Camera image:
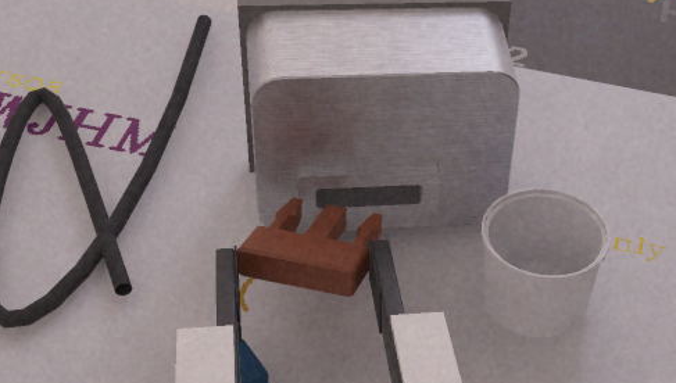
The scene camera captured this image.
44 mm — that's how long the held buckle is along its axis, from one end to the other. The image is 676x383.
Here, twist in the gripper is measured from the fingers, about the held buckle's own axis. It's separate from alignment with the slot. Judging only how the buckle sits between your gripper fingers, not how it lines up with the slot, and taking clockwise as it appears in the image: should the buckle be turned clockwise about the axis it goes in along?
No

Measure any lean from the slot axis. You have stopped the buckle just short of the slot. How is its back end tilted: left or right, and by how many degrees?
Left, 21°

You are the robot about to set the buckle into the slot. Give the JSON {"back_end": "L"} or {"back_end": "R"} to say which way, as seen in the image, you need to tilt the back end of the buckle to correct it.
{"back_end": "R"}

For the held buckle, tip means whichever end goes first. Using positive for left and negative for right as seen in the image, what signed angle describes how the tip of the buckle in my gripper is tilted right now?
-21°

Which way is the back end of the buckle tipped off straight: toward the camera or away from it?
The back end is tipped toward the camera.

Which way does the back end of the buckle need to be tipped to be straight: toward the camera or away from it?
The back end needs to be tipped away from the camera.

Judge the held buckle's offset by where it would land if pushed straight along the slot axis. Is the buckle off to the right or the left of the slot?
It's off to the left.
